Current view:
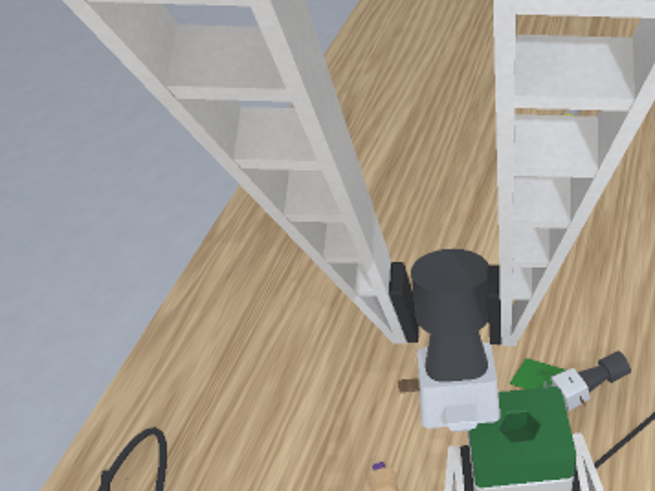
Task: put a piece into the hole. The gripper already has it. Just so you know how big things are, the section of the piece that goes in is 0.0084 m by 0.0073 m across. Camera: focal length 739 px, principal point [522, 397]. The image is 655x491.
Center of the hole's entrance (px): [519, 425]
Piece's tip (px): [460, 421]
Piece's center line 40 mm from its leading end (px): [451, 288]
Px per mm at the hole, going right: 4.3
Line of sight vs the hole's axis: 37.8 degrees
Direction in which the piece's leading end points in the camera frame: [-0.03, 0.64, 0.77]

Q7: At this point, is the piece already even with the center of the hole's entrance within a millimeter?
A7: No
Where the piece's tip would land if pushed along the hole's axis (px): [460, 429]

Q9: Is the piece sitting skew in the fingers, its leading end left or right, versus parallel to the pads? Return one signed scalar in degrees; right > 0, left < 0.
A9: 0.0

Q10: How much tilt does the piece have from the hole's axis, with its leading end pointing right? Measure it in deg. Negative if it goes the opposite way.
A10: 0.0

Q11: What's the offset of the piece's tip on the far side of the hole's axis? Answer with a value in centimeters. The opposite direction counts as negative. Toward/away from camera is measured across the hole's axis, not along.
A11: -0.08

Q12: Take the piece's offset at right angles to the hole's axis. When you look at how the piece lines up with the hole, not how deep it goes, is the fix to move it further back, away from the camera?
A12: Yes

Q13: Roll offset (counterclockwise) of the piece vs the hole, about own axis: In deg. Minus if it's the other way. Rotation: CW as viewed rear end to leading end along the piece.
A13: 0.0

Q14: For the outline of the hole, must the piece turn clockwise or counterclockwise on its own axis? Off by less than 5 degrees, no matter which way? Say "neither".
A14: neither
